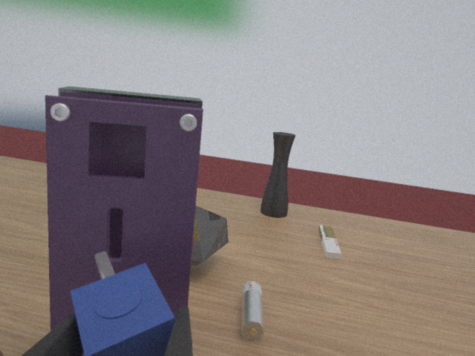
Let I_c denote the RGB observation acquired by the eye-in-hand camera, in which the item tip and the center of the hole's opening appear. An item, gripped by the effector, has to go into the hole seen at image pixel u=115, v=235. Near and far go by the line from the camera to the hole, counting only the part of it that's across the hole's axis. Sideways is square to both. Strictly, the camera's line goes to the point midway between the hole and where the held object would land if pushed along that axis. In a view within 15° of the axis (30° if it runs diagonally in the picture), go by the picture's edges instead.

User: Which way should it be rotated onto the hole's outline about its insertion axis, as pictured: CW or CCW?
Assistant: CW
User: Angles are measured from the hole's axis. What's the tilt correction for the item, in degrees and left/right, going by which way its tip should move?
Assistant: 20.6° right
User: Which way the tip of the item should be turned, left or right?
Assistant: It should be turned to the right.
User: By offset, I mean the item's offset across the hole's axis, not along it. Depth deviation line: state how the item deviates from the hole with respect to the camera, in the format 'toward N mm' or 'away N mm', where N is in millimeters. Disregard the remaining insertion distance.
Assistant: away 12 mm
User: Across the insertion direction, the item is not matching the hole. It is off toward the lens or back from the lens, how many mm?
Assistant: Back from the lens, 12 mm.
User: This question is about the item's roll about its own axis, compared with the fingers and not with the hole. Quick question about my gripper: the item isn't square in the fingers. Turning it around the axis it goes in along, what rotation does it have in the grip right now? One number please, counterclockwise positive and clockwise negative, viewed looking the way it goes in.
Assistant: 1.9°
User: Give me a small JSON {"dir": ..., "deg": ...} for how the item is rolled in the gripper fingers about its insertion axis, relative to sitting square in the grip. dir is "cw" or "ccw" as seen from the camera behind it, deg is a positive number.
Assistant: {"dir": "ccw", "deg": 1.9}
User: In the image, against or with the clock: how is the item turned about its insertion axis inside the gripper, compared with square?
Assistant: against the clock
